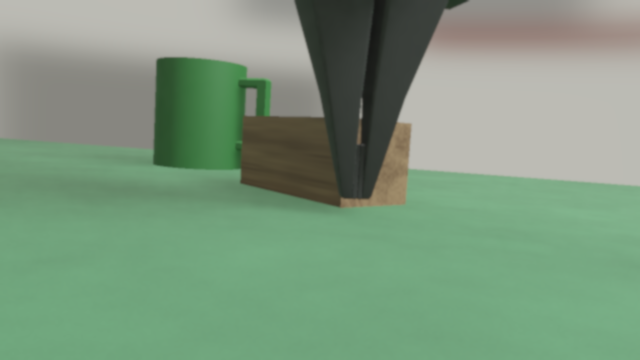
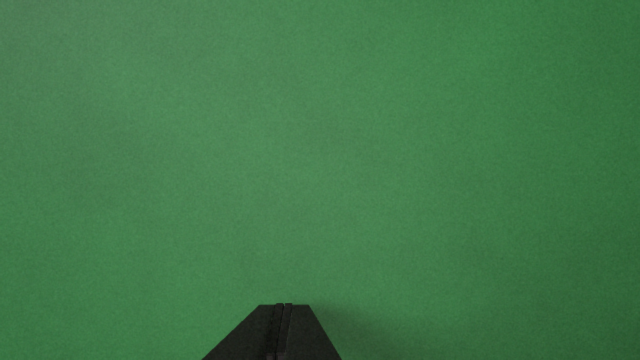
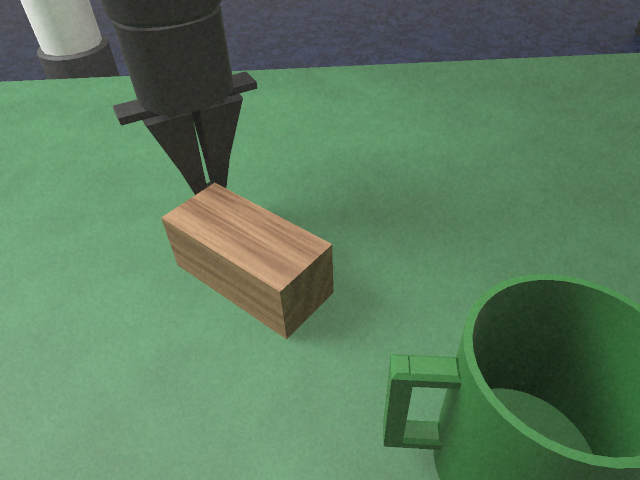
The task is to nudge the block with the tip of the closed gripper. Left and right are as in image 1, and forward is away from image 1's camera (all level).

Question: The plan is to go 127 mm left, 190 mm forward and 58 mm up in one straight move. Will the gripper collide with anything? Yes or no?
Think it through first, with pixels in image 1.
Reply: Path of the gripper's tip: (354, 198) to (196, 94)
Height above the table: 8 mm to 65 mm
After 13 mm, a finger hits the block at (346, 117).
Answer: Yes
